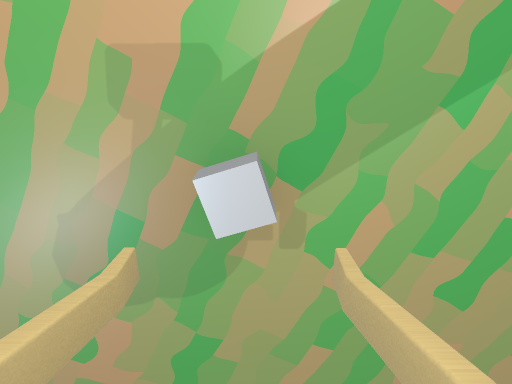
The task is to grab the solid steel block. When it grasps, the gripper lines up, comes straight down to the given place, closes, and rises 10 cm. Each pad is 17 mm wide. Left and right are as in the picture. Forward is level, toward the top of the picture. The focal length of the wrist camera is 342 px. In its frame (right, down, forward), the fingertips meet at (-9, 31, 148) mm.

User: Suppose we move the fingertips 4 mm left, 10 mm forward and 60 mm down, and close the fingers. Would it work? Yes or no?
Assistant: Yes

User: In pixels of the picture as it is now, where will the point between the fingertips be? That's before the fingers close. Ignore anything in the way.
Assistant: (235, 192)

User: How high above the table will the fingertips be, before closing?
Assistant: 11 mm

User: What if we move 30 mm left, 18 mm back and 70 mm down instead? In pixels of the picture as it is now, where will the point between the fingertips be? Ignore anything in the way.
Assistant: (196, 228)

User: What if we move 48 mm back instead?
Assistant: (237, 349)

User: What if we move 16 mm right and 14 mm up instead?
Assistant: (273, 284)

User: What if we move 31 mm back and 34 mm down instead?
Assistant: (240, 278)

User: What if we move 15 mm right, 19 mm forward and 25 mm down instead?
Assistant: (268, 202)

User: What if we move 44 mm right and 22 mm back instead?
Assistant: (333, 305)
